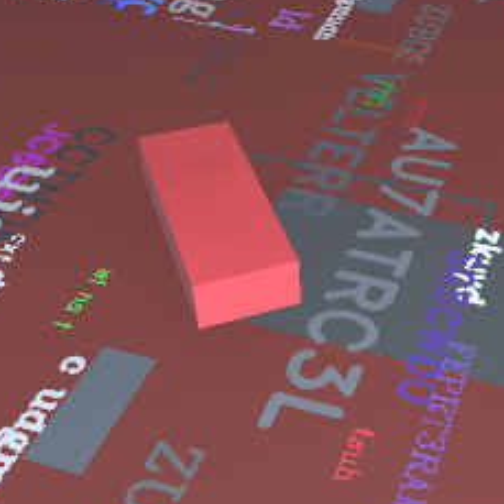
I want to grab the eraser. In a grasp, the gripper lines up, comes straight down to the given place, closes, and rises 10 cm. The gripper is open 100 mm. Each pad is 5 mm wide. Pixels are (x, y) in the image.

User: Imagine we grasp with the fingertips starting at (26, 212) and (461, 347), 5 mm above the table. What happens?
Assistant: A finger catches its edge, and pushes it aside.
